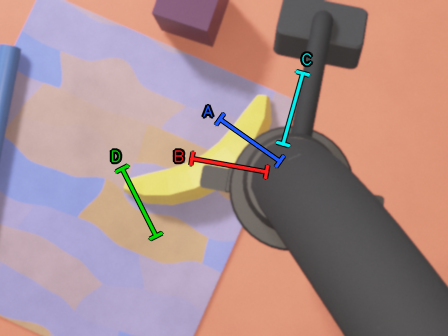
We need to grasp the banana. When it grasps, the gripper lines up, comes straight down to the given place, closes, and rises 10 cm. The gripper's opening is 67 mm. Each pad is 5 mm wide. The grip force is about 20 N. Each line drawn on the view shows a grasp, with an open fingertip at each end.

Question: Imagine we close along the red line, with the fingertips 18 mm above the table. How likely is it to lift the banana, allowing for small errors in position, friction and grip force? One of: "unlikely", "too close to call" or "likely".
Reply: unlikely
